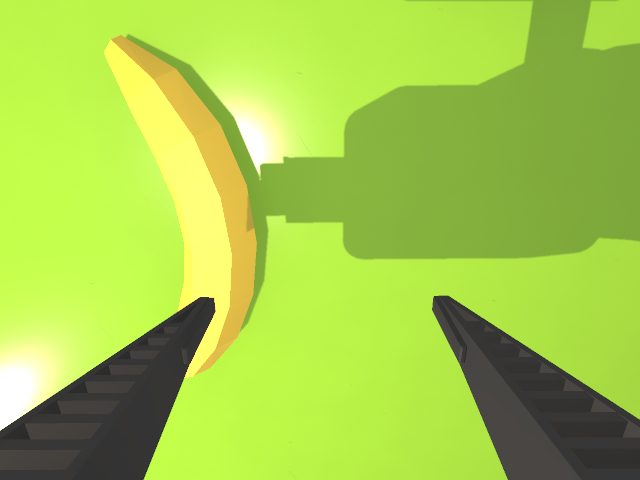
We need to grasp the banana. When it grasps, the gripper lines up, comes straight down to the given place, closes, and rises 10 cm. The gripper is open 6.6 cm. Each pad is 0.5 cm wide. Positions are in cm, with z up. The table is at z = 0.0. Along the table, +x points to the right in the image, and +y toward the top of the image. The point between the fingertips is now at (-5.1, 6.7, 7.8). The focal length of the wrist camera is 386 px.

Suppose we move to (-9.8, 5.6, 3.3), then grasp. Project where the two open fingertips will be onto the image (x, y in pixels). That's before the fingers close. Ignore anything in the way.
(133, 272) and (289, 271)

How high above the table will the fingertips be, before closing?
3.3 cm

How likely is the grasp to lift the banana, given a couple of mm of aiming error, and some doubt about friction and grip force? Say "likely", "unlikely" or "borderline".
unlikely
